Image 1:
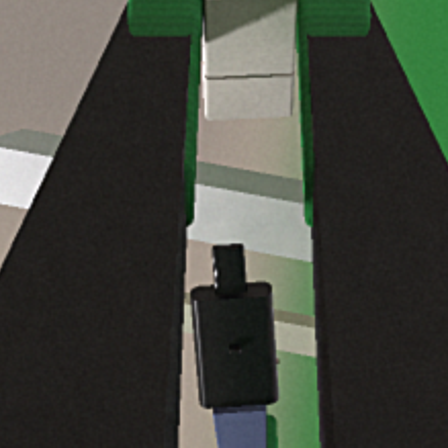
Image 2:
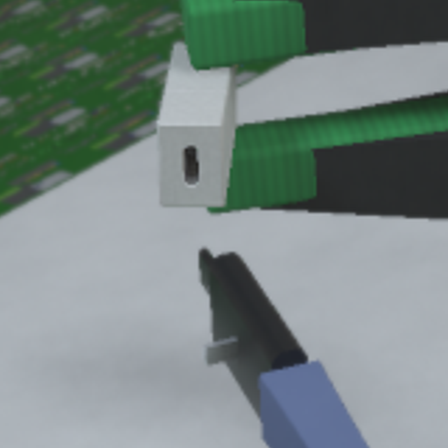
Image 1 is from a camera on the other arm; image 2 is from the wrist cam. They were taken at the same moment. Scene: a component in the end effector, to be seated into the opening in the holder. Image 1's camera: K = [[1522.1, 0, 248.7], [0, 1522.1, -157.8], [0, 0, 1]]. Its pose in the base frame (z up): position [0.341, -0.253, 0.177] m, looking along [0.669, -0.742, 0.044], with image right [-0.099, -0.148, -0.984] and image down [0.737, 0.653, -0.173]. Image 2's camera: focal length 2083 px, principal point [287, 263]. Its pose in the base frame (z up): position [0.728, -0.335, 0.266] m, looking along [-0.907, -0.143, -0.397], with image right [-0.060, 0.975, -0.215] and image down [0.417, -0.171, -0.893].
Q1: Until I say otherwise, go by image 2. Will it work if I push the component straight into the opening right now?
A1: No. Tilt the component's tail end 23° to the left, pivoting on its tip. Shift the component 3.3 mm to the left and 3.3 mm away from the viewer. Then slide it straight in.
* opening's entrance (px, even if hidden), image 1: [247, 96]
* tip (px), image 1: [227, 246]
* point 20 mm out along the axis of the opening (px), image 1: [245, 187]
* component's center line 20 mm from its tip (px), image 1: [236, 364]
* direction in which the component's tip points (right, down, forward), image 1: [-0.06, -0.95, -0.32]
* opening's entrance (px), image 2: [190, 166]
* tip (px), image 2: [204, 265]
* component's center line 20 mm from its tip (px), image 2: [269, 367]
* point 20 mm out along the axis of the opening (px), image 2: [176, 248]
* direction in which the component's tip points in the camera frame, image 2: [-0.35, -0.50, 0.79]
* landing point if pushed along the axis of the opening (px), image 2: [222, 146]
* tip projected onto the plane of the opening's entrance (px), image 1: [228, 120]
